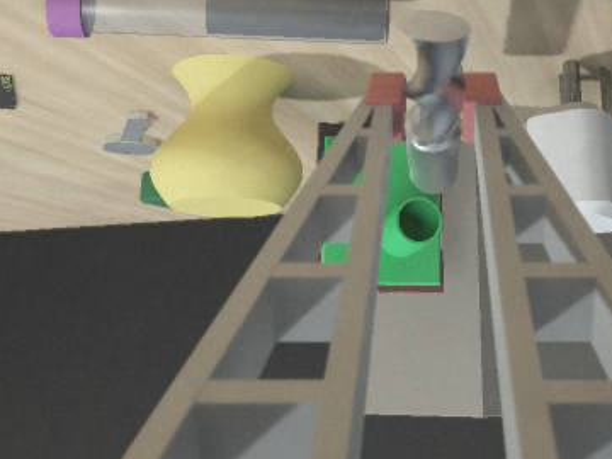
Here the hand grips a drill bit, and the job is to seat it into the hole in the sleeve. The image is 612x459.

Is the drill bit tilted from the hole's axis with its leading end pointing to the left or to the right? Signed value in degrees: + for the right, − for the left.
14
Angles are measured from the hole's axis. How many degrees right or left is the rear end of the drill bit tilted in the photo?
14° left.
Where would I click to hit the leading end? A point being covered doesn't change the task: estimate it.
x=433, y=171
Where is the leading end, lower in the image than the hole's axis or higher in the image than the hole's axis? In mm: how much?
higher, 5.1 mm
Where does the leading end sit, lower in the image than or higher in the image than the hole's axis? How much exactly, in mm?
higher, 5.1 mm
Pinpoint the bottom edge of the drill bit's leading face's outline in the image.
x=433, y=190
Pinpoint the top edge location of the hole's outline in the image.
x=418, y=199
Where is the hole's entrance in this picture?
x=418, y=220
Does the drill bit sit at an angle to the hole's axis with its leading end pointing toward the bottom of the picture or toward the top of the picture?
down
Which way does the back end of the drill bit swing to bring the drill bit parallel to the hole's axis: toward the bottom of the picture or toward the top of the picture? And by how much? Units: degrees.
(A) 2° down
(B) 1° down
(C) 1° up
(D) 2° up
A
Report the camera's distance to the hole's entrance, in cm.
27.5 cm
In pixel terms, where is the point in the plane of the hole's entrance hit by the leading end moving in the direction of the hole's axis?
x=399, y=203
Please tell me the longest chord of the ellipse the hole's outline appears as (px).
42 px
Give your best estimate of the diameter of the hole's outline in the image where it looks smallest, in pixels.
40 px
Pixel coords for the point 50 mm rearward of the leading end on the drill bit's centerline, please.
x=433, y=111
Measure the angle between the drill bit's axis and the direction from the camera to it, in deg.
15°
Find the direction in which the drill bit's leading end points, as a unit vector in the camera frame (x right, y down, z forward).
[0.00, 0.36, 0.93]
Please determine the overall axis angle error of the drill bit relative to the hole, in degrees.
14°
